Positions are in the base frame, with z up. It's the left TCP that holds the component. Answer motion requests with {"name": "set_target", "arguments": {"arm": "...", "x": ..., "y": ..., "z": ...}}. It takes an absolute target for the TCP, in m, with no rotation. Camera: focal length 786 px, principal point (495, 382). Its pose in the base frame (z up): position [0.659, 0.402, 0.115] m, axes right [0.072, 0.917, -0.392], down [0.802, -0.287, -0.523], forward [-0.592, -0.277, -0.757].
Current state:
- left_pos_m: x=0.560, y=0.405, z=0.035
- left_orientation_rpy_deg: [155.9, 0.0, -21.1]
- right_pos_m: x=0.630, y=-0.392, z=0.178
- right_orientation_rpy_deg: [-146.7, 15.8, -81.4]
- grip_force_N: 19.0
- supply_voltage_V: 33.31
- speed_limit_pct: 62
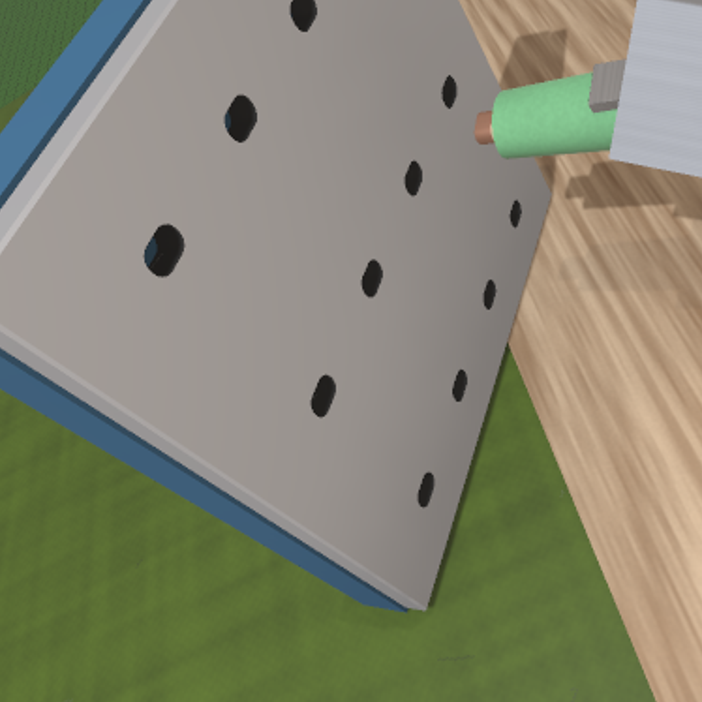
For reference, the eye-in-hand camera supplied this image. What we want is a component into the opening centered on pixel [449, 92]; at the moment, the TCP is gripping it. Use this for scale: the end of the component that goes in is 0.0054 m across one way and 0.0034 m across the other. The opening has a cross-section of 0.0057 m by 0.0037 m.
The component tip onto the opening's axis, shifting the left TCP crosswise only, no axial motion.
{"name": "set_target", "arguments": {"arm": "left", "x": 0.553, "y": 0.408, "z": 0.037}}
